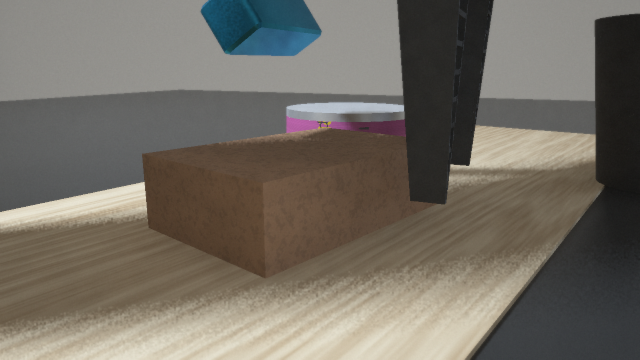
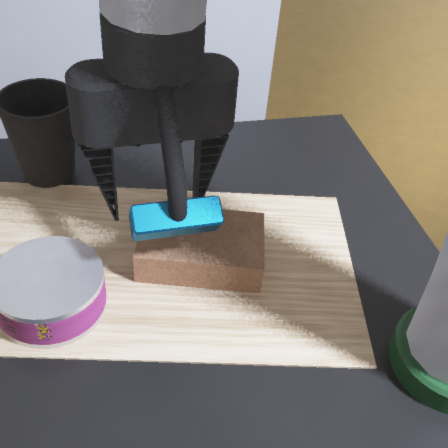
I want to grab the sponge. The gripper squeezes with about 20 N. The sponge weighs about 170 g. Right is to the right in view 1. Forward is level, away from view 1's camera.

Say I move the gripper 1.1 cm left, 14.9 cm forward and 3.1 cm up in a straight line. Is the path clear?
No
